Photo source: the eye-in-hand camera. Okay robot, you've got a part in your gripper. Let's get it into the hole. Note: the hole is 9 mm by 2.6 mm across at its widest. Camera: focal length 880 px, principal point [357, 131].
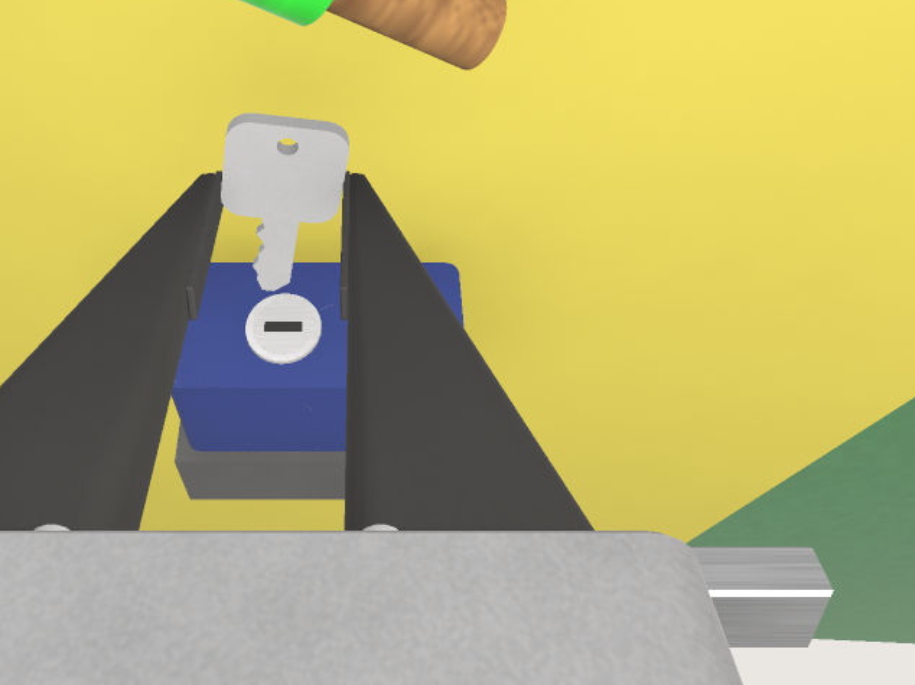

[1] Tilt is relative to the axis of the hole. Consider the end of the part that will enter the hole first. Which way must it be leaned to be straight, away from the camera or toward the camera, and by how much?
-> Away from the camera, 11°
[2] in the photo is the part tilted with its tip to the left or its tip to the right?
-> left
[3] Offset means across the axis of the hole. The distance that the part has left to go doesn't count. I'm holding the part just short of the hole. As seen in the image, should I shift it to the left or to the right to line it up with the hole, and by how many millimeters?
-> To the right, 2.0 mm
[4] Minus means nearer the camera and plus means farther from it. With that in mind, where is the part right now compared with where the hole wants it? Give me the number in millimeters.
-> -3.6 mm
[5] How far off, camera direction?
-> 3.6 mm too close to the camera.
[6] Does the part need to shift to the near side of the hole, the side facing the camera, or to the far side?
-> far
